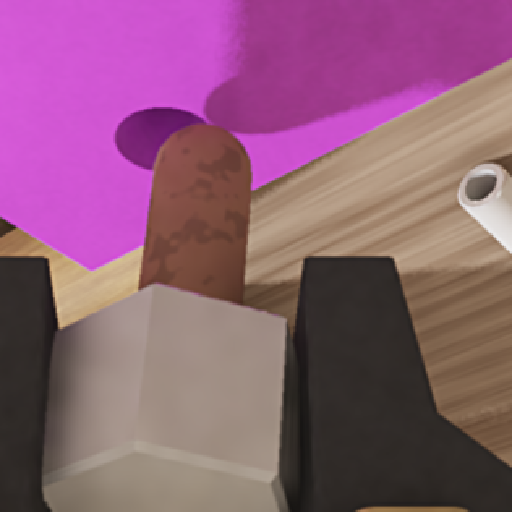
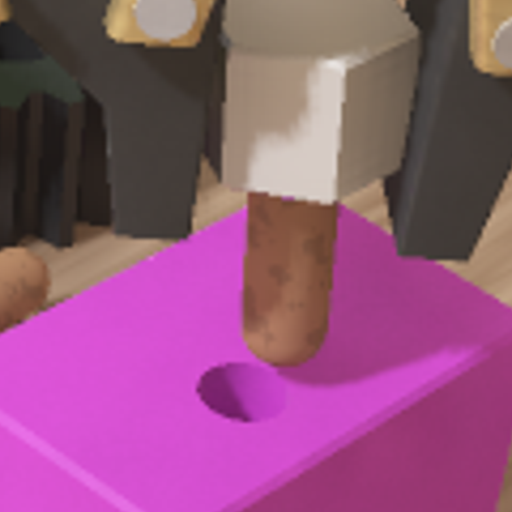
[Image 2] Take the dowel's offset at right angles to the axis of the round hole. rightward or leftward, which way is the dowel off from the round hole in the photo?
rightward
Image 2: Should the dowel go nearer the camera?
Yes
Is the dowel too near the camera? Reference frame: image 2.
No
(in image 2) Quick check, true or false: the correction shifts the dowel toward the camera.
True
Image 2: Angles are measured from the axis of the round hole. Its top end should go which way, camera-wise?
Toward the camera.
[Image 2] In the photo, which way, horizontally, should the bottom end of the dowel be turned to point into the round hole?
Left
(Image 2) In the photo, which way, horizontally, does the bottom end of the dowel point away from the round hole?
Right
